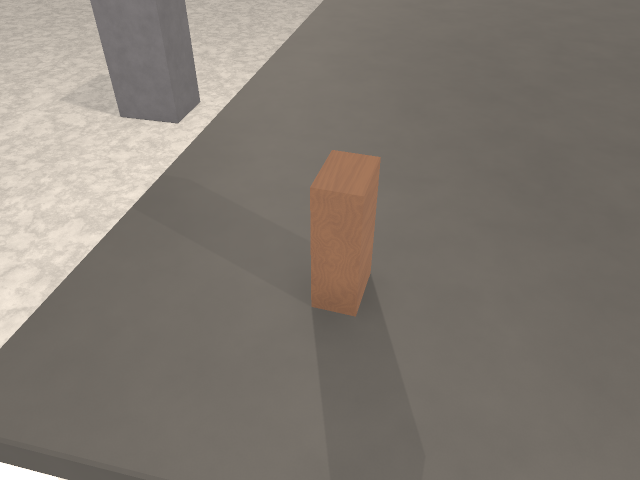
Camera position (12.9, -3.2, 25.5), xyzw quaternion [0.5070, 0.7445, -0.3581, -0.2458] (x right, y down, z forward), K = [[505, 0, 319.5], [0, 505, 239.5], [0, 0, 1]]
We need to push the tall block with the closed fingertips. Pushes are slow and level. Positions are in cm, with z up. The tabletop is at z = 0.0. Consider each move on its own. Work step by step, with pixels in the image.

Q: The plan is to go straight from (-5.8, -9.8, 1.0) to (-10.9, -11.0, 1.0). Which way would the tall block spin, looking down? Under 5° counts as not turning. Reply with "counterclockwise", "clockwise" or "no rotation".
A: Center of mass: (344, 235)
Path: (329, 353) to (340, 292)
The line of the push goes through the center of mass.
That leaves almost no lever to turn it.
Answer: no rotation

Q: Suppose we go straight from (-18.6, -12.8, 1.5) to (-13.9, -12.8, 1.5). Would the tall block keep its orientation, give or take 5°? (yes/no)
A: Center of mass: (344, 235)
Path: (350, 219) to (329, 254)
Looking along the push, its line passes 1.6 cm right of the center of mass.
Pushing on the right turns it counterclockwise.
Answer: no

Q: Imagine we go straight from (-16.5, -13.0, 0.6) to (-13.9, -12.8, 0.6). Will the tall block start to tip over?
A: Center of mass: (344, 235)
Path: (339, 243) to (330, 263)
The push is 0.6 cm up, and the edge of the base is 2.6 cm past the center of mass.
Tipping takes table friction over about 4.3, and most tables have less.
Answer: No.

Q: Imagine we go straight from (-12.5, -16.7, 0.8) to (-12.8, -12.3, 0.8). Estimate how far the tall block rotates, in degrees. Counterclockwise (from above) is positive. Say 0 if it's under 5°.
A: Center of mass: (344, 235)
Path: (274, 261) to (331, 273)
Looking along the push, its line passes 0.6 cm left of the center of mass.
Pushing on the left turns it clockwise.
Answer: -7
